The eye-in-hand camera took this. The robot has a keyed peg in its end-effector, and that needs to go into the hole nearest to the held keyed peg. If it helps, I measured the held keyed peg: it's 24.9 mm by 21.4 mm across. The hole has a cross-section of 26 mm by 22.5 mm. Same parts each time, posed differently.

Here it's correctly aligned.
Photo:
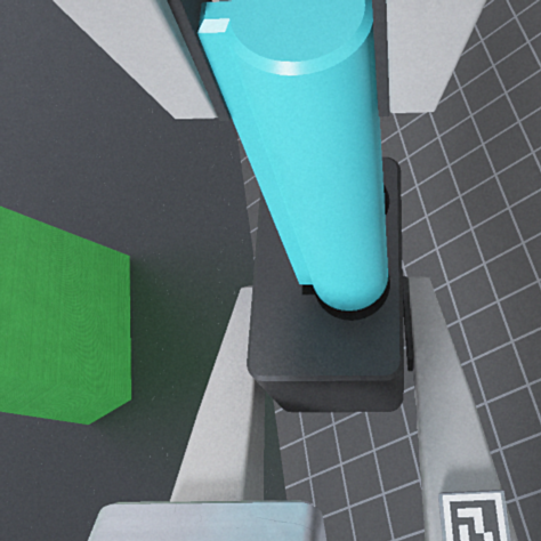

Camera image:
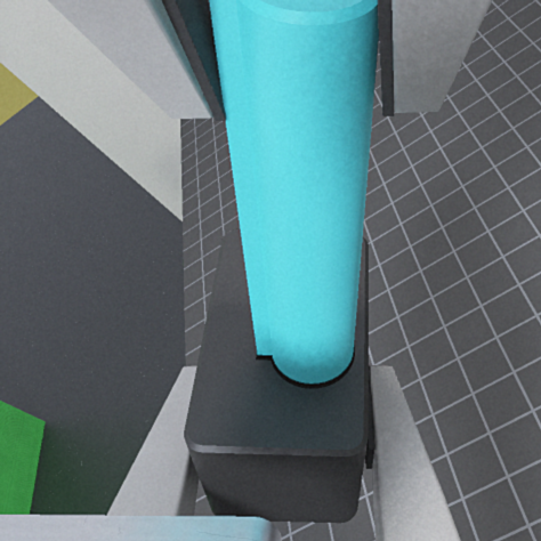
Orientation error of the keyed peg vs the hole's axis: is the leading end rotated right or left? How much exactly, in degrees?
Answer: 0 deg
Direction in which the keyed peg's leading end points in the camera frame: [-0.06, 0.63, 0.78]
